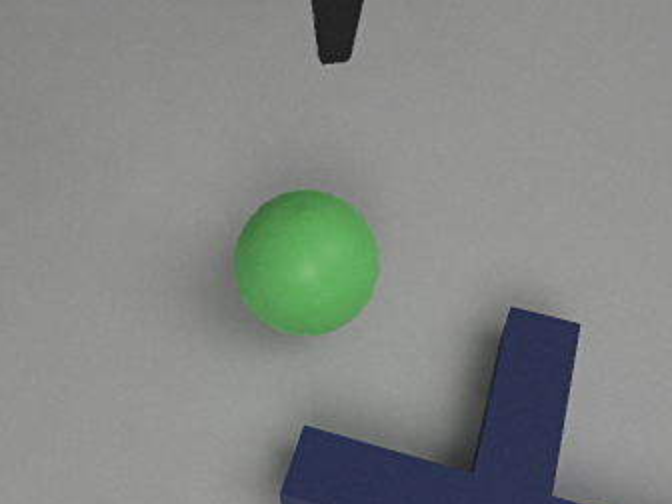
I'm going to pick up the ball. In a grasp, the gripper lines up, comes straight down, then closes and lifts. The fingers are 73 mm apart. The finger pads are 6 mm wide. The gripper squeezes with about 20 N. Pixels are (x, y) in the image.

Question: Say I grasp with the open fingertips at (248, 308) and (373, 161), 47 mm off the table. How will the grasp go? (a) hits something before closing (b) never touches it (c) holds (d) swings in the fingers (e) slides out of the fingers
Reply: e
